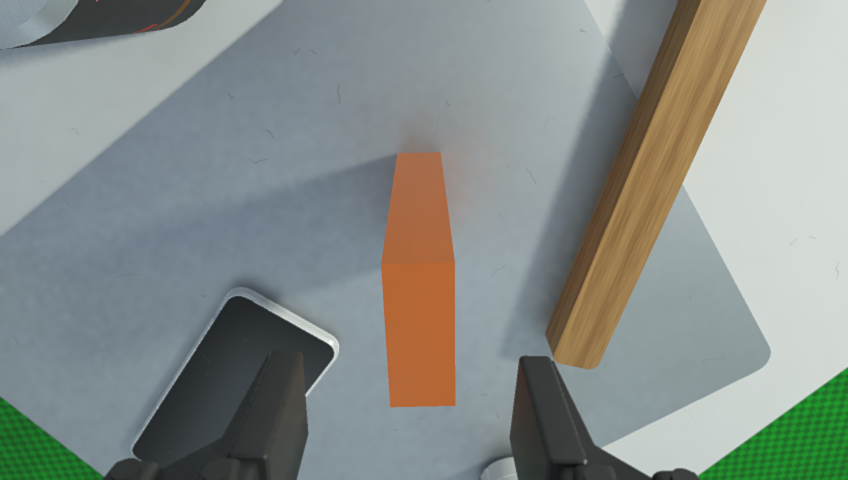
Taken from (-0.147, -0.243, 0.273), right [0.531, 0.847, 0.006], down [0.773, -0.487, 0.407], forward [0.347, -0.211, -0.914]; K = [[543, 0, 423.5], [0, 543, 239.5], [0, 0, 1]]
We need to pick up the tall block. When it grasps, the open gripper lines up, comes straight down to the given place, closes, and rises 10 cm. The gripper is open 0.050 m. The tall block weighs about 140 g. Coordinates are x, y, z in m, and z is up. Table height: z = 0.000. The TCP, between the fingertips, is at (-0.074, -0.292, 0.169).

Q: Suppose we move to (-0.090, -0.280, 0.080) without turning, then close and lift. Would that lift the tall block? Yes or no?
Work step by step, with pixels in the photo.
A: Open fingertips: (350, 192) and (483, 196)
Their height above the table: 0.080 m
Way in: clear.
The fingers overlap it by 0.048 m from their tips.
Width at the pads: 0.022 m
Once gripped, the pads press on it head-on.
Weight: about 140 g
Center of mass: (420, 253), 0.026 m horizontally from the middle of where it's gripped
The pads can hold that.
Answer: Yes

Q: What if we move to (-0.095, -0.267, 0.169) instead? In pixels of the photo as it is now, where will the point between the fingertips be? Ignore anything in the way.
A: (454, 282)

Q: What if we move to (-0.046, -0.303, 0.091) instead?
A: (427, 323)

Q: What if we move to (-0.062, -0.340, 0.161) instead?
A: (288, 479)

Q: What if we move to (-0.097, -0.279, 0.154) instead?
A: (406, 272)
